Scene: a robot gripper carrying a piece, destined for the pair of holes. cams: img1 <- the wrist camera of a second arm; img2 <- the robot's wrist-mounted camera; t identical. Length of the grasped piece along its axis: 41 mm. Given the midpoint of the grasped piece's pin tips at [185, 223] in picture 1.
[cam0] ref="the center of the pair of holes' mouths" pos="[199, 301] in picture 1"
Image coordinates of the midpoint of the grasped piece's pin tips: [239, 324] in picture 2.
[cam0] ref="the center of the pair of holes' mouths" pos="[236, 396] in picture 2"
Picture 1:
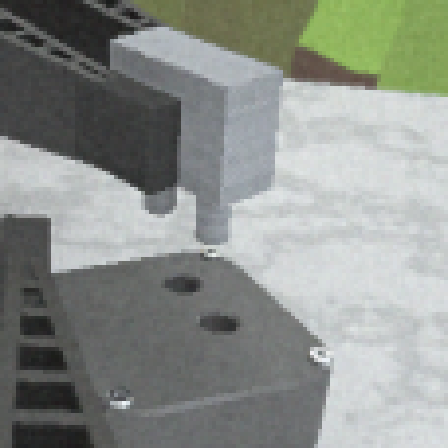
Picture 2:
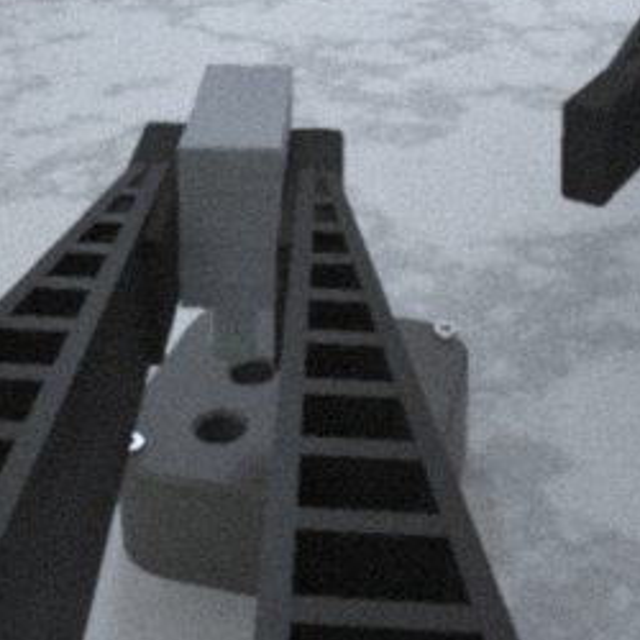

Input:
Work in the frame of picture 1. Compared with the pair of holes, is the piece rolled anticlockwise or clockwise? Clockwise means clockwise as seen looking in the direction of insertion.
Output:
anticlockwise
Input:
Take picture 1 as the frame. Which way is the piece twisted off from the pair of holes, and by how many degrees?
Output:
Counterclockwise, 14°
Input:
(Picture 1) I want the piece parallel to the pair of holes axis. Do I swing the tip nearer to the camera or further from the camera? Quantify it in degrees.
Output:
2° nearer
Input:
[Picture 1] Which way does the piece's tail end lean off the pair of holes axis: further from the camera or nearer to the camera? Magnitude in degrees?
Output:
2° nearer
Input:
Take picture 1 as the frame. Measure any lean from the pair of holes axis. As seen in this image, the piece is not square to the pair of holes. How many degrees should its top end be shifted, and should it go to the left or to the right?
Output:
3 degrees, to the right
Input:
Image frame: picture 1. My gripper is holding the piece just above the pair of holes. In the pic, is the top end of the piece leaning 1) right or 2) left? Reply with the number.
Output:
2
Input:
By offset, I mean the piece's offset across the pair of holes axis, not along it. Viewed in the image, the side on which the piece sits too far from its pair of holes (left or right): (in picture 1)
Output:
Left
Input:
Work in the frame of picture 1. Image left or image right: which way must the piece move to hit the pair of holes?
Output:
Image right
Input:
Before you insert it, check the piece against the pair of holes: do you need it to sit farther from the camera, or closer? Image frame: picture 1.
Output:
Closer
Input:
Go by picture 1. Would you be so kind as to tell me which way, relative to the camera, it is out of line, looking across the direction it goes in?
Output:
Away from the camera
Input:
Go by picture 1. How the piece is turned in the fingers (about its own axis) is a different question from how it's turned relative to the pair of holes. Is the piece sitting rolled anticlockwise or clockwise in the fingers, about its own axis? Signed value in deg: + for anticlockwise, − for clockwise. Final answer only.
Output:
0
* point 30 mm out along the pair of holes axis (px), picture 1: [213, 185]
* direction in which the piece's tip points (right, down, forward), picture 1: [0.05, 0.88, 0.47]
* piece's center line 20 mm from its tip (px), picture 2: [240, 219]
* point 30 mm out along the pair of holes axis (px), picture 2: [227, 250]
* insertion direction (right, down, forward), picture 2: [0.04, 0.93, 0.36]
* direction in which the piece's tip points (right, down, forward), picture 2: [-0.02, 0.93, 0.38]
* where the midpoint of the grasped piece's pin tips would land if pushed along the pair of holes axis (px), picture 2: [245, 414]
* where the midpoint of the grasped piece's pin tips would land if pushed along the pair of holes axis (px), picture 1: [177, 293]
